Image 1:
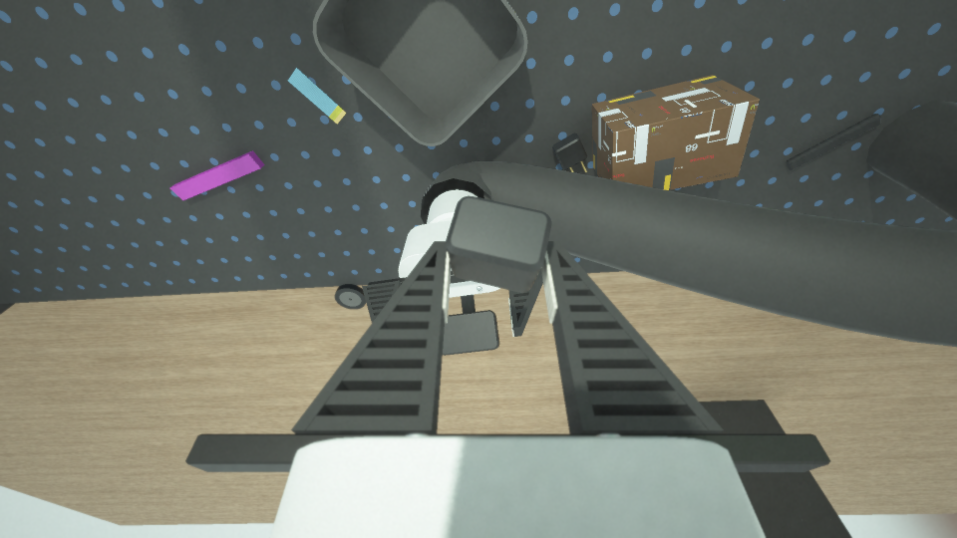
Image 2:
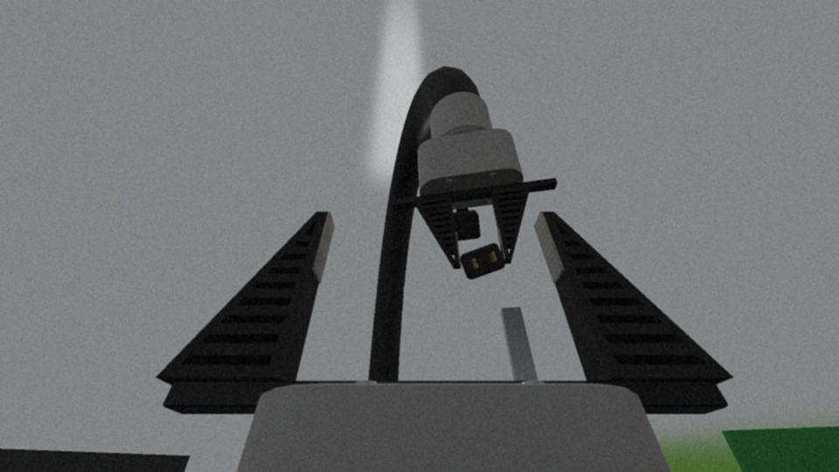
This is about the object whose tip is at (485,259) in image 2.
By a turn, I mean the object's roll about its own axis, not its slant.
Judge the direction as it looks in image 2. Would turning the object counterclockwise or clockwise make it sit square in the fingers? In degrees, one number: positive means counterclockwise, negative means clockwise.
-14
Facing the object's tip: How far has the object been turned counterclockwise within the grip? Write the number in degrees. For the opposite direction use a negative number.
14
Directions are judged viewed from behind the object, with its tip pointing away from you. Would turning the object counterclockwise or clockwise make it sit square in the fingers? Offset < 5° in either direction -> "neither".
counterclockwise
